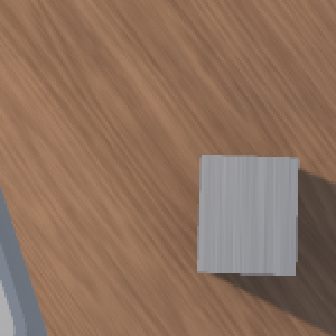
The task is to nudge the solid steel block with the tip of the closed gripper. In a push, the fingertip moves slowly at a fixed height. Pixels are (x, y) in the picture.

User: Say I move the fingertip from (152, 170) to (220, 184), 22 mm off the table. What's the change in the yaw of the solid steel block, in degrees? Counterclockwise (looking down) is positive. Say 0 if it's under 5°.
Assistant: -20

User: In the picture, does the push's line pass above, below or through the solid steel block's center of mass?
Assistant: Above it

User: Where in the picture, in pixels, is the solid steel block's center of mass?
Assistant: (245, 214)

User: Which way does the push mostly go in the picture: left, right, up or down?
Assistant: right
